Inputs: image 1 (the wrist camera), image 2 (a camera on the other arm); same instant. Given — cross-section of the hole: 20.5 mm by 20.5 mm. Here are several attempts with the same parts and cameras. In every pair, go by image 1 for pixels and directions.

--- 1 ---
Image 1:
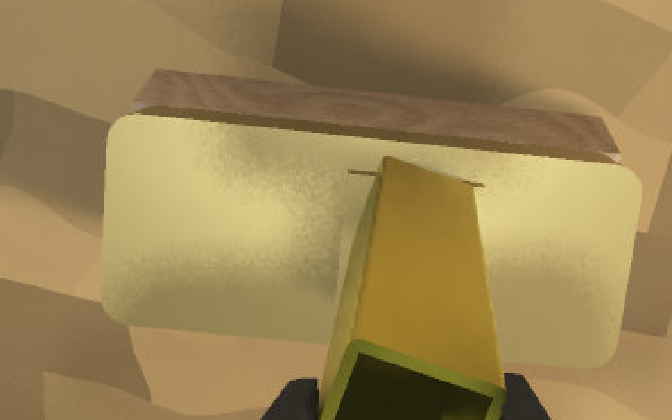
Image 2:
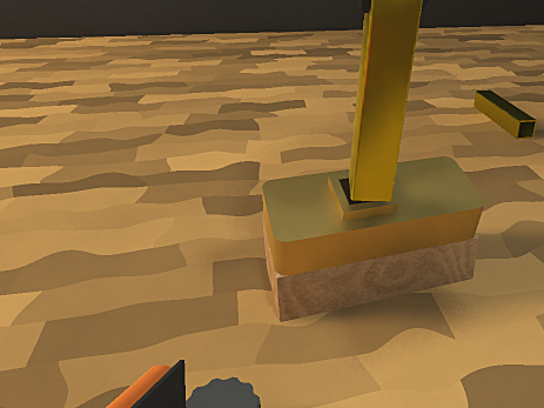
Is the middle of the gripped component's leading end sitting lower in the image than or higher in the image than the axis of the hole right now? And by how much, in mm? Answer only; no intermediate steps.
Higher, 8.5 mm

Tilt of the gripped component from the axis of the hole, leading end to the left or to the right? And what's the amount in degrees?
Right, 2.9°

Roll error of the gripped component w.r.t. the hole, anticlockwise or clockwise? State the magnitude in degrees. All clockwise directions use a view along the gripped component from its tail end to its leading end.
Clockwise, 13.6°

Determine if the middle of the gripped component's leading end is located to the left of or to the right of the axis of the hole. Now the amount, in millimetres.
Right, 0.6 mm

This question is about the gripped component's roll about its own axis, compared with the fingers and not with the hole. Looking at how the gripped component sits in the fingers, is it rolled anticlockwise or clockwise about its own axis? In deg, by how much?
Clockwise, 21.7°
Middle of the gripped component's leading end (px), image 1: (413, 215)

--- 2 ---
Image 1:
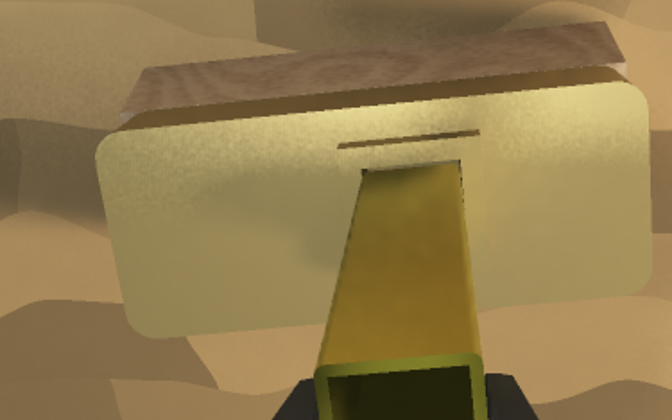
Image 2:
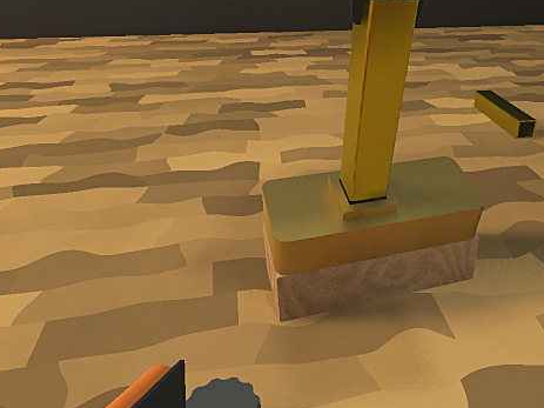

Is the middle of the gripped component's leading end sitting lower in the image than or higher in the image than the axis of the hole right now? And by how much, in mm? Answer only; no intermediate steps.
Lower, 0.1 mm

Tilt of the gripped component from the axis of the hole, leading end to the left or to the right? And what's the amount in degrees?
Right, 0.4°

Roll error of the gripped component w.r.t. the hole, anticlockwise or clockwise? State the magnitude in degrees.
0.0°

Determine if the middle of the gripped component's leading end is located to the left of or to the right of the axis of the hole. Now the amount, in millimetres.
Left, 0.1 mm

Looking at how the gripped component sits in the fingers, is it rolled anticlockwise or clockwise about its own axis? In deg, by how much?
Anticlockwise, 3.9°
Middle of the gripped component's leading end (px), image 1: (414, 215)

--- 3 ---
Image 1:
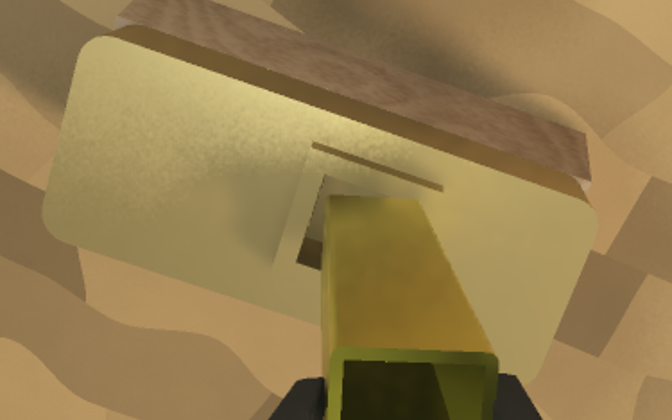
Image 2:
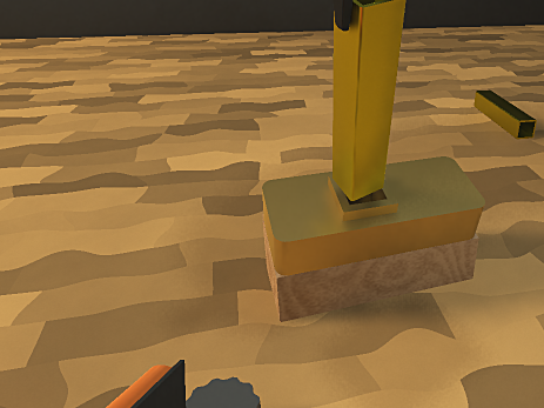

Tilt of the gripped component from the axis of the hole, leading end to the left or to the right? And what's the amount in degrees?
Left, 4.6°

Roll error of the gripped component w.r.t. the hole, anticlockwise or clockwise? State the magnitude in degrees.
Anticlockwise, 15.1°

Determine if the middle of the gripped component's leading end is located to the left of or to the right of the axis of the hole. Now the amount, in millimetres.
Right, 3.5 mm

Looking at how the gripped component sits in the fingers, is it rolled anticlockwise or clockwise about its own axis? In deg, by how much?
Clockwise, 5.7°
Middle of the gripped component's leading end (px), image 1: (370, 244)

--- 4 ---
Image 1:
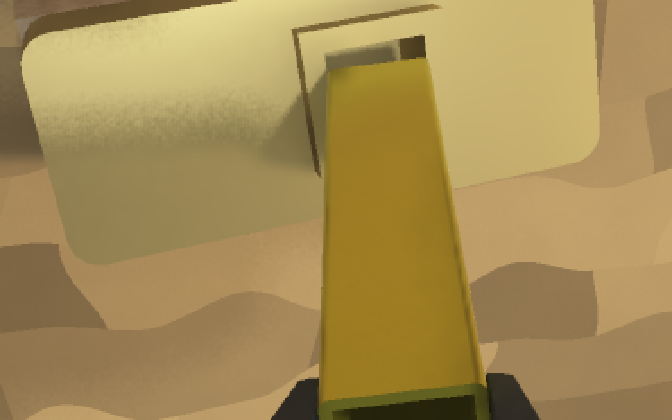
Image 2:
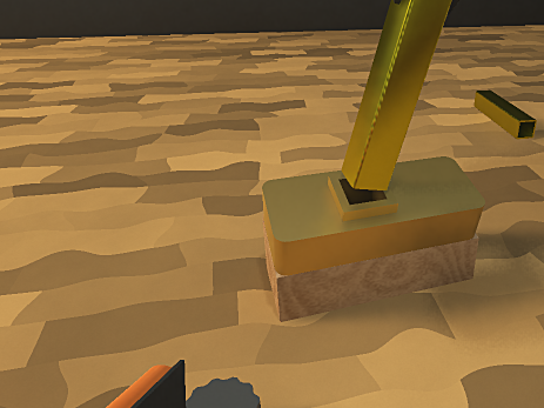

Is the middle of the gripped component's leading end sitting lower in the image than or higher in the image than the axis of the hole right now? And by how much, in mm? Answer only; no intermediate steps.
Lower, 2.4 mm

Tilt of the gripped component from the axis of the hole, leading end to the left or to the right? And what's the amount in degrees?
Right, 13.6°

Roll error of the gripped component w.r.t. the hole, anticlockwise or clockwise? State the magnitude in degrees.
Anticlockwise, 1.0°

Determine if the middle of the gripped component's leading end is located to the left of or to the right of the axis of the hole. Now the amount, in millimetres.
Left, 0.7 mm

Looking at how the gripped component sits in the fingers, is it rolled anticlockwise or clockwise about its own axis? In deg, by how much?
Anticlockwise, 4.3°
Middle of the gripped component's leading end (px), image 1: (383, 111)
